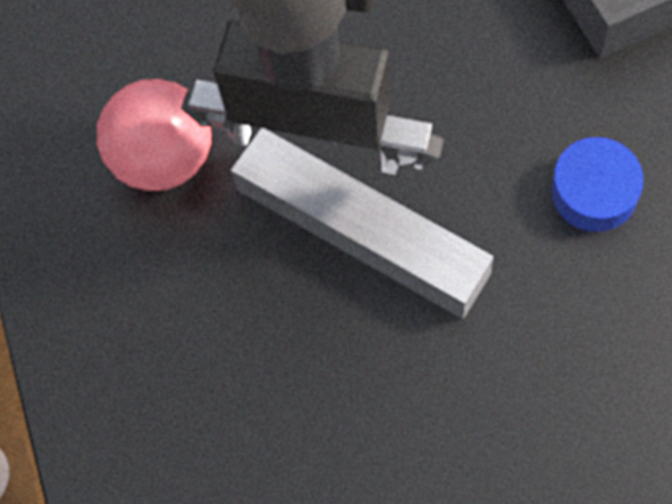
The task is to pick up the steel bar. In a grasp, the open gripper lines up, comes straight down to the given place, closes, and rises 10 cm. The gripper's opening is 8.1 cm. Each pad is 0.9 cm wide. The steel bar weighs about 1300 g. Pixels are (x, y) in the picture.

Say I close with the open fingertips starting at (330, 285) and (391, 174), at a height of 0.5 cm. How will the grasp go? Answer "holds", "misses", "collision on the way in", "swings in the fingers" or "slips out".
holds
